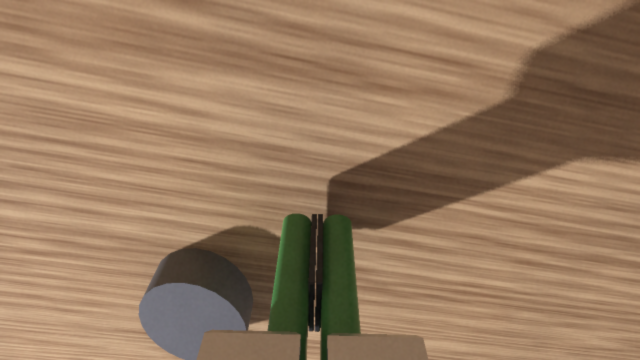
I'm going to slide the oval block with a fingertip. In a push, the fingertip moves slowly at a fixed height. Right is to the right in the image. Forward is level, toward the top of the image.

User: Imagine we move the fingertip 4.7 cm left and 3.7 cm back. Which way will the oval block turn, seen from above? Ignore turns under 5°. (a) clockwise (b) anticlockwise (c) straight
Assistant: b
